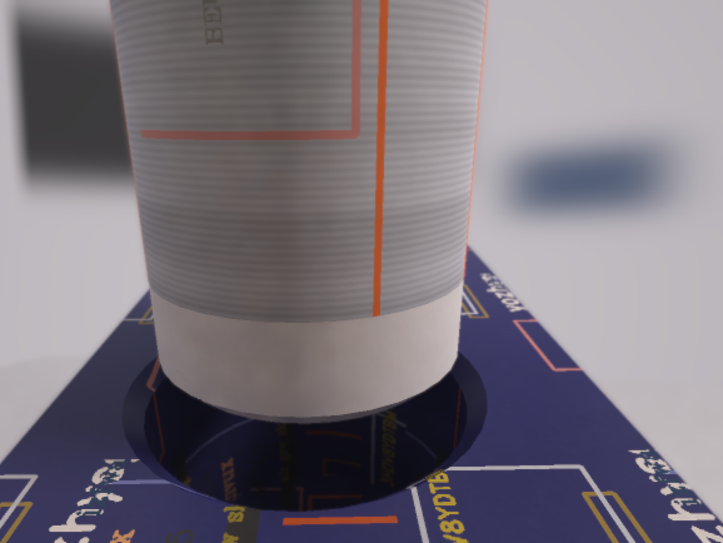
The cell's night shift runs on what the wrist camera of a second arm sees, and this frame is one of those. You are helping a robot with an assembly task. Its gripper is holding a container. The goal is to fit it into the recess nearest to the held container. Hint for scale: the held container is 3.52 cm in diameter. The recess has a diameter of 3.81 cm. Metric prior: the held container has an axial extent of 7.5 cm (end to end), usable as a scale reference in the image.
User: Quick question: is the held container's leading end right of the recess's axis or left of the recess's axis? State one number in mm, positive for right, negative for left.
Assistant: +1
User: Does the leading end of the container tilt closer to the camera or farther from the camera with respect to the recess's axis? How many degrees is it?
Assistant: 2.1 degrees closer
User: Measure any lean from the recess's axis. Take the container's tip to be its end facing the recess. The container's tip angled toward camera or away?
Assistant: toward
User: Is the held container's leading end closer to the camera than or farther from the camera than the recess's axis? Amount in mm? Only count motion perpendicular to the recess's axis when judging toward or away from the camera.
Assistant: 2 mm farther
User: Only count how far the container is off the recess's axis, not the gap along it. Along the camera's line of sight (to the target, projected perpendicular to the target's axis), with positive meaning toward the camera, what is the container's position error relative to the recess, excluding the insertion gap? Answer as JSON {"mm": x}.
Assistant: {"mm": -2}
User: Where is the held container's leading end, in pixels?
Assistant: (309, 351)
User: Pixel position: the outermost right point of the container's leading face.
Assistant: (434, 347)
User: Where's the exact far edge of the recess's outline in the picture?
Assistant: (304, 315)
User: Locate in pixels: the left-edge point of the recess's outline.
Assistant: (147, 385)
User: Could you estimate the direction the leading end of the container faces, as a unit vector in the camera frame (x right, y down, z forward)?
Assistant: [0.01, 0.94, 0.35]
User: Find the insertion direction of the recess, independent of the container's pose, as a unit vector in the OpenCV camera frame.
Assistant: [0.02, 0.92, 0.38]
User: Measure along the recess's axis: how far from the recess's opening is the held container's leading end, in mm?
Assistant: 3 mm
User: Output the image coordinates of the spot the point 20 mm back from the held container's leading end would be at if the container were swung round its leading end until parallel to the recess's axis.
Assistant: (304, 188)
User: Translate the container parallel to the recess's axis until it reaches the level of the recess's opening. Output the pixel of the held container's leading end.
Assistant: (310, 369)
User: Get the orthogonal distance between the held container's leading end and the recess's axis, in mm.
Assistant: 2
